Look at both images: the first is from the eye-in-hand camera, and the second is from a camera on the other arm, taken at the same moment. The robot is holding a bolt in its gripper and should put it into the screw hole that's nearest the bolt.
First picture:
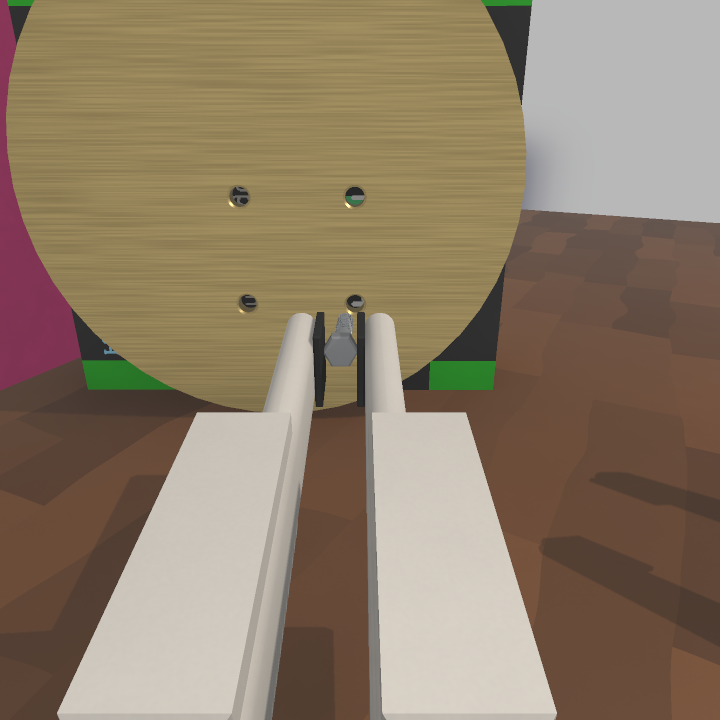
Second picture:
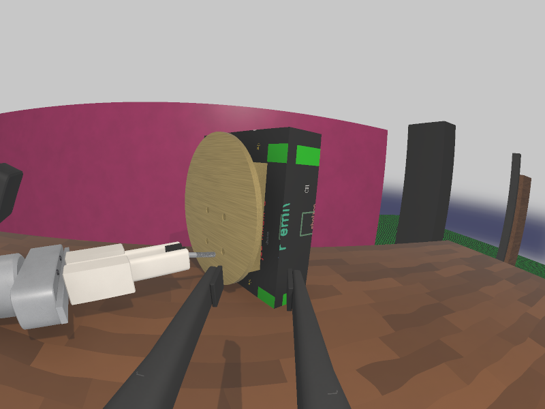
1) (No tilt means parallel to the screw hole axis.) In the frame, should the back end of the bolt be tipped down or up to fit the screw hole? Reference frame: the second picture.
down

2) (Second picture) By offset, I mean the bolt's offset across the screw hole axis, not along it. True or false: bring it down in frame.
False

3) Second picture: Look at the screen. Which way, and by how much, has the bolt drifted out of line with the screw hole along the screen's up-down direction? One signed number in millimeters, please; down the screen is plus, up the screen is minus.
+2 mm

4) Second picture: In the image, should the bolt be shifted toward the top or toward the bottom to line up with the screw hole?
Toward the top

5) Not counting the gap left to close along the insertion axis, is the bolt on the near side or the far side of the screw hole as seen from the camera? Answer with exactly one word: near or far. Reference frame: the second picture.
far

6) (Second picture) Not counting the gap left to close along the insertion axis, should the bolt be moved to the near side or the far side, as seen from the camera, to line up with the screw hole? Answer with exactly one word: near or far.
near

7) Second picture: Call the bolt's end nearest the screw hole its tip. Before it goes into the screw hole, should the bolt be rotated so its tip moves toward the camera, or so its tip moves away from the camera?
It should be rotated so its tip moves toward the camera.

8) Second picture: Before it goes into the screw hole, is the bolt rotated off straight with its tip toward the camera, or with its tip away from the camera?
It's rotated with its tip away from the camera.

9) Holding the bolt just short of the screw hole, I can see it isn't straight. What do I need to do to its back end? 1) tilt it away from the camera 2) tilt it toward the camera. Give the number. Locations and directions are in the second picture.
1
